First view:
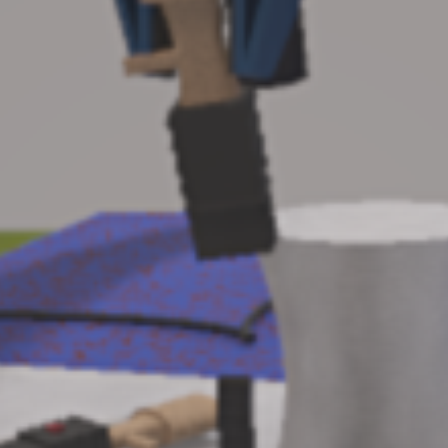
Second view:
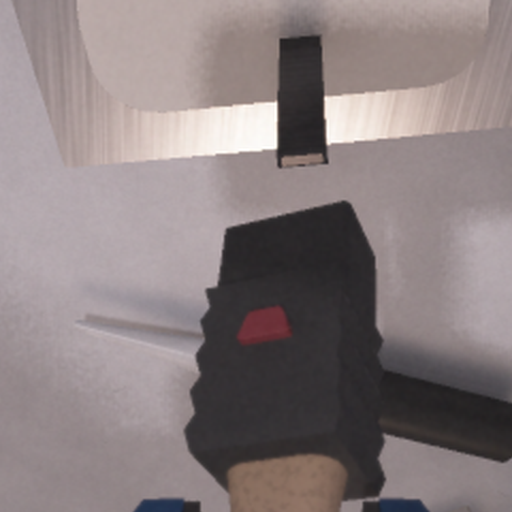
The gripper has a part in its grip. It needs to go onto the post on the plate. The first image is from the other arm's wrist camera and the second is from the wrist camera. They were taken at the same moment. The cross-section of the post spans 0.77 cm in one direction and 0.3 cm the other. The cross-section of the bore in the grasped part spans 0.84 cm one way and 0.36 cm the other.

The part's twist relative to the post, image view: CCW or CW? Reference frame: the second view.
CCW

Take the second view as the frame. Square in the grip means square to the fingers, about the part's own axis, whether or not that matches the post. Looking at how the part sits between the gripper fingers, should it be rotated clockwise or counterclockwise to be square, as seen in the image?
Clockwise

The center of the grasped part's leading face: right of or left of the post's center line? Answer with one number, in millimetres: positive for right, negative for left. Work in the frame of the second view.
-0.2

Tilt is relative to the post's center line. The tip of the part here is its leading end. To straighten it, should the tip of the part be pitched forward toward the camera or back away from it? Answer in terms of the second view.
The tip should be pitched back away from the camera.

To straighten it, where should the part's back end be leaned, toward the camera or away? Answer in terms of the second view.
It should be leaned toward the camera.

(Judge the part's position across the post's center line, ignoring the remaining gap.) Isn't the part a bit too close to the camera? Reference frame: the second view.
Yes

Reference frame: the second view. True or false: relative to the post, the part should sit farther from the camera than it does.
True
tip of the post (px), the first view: (234, 375)
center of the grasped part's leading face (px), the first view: (238, 248)
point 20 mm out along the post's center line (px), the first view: (231, 282)
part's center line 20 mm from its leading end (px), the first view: (221, 156)
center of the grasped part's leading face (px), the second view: (301, 243)
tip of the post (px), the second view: (302, 160)
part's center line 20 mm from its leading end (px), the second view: (292, 377)
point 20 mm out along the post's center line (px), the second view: (303, 237)
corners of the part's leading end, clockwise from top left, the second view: (222, 226), (349, 197), (377, 259), (259, 283)
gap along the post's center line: 26.5 mm
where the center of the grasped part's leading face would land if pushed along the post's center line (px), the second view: (300, 137)
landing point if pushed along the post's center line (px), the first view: (242, 370)
